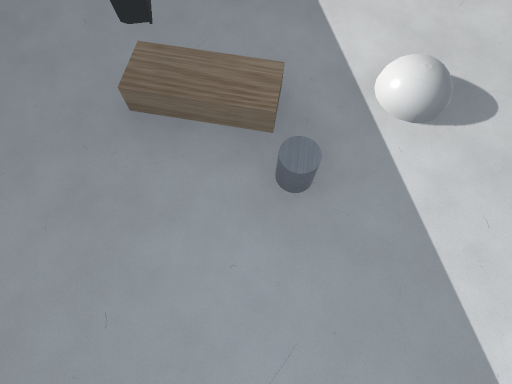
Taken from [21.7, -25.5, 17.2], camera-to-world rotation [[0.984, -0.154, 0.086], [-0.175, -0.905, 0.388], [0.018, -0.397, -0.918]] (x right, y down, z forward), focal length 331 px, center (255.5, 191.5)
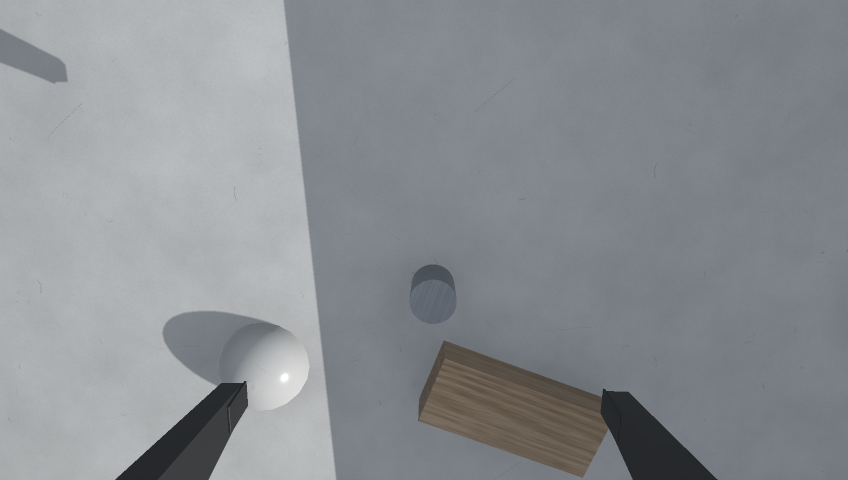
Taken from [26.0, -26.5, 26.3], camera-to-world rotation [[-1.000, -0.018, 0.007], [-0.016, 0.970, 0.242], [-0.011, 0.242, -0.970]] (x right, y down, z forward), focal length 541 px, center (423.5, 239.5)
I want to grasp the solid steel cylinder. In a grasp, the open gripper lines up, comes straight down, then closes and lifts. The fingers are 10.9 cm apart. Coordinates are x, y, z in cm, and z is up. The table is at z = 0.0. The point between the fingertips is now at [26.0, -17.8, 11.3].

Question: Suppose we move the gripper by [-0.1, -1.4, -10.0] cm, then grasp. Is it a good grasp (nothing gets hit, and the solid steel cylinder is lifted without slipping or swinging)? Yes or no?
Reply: No
